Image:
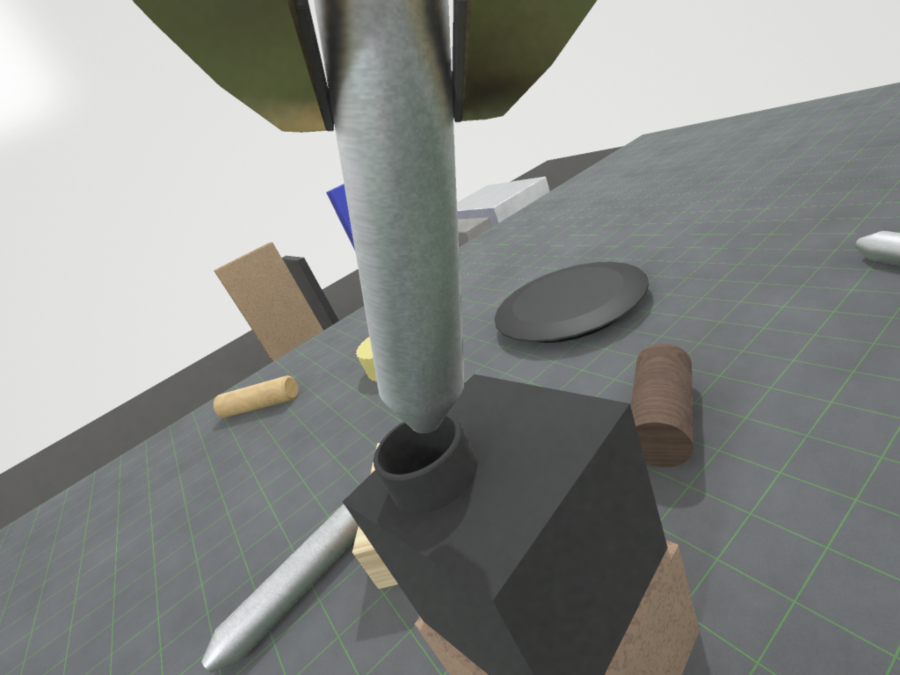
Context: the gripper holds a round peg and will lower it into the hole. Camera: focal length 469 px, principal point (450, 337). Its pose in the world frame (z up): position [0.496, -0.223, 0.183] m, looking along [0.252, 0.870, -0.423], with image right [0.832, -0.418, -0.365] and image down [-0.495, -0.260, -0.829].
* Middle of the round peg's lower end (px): (425, 422)
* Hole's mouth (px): (416, 442)
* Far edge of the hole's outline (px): (406, 422)
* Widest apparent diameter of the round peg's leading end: 30 px
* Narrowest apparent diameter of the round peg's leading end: 20 px
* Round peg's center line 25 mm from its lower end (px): (415, 329)
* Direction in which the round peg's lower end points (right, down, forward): [0.05, 0.84, 0.53]
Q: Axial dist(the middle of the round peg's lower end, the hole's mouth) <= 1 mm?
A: No
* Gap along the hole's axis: 8.9 mm
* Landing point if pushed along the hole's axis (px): (439, 451)
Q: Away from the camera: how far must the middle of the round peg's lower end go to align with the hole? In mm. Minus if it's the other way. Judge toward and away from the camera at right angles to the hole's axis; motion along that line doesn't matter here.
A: 8.0
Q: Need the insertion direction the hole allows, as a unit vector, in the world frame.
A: [0.00, 0.00, -1.00]
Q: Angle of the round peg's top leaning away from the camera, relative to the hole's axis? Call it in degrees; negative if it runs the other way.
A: -11.6
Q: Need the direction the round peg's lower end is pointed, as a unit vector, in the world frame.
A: [-0.24, 0.22, -0.94]
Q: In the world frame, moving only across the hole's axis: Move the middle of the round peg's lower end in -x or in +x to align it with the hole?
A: -x
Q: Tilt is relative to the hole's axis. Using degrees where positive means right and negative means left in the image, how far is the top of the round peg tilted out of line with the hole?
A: 15.5°
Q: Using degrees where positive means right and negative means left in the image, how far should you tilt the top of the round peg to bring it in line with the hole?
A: -15.5°
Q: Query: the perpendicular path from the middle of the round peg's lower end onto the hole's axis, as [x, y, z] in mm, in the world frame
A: [-3.0, 8.4, 0.0]
